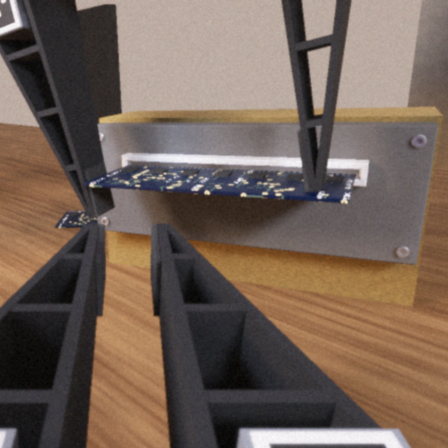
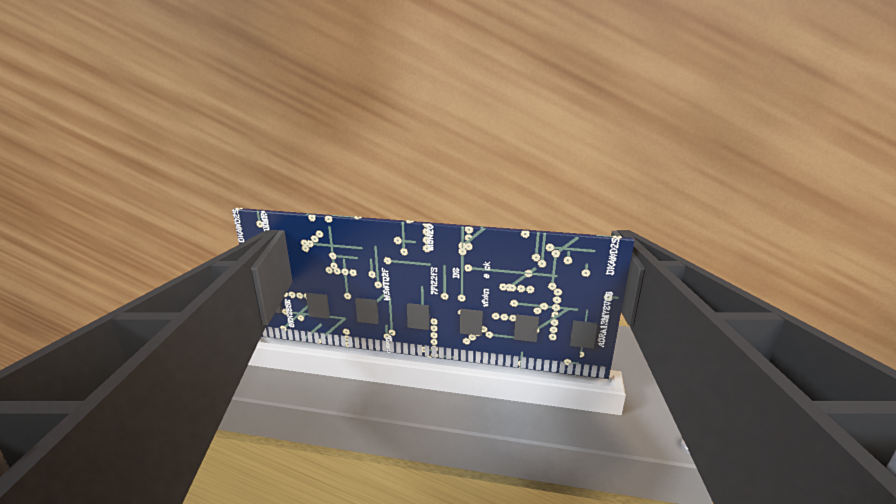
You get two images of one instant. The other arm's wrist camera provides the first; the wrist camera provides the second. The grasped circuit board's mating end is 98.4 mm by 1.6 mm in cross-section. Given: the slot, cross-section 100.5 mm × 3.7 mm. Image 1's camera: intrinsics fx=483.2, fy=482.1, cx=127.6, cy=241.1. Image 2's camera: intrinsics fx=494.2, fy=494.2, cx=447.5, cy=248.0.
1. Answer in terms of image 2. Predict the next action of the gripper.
It's lined up and straight, so push it straight in.
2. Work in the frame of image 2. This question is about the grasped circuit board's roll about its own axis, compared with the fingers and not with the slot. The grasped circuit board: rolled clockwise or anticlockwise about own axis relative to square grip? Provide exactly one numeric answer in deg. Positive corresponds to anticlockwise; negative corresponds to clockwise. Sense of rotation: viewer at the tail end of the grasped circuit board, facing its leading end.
-11
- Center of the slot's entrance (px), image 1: (230, 169)
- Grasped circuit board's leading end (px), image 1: (230, 170)
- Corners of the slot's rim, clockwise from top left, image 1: (127, 161), (357, 170), (356, 179), (128, 169)
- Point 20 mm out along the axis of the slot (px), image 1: (216, 179)
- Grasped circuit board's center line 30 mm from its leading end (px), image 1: (208, 186)
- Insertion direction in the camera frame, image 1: [0.45, -0.32, 0.83]
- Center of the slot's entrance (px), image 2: (423, 356)
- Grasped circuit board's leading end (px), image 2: (423, 355)
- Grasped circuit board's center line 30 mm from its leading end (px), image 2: (420, 258)
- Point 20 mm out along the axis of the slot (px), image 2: (421, 294)
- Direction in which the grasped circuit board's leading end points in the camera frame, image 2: [0.00, 0.90, 0.44]
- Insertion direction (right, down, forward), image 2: [0.00, 0.90, 0.44]
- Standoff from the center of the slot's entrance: 0.3 mm
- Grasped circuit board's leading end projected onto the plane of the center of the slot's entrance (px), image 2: (423, 356)
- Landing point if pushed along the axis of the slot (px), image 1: (230, 170)
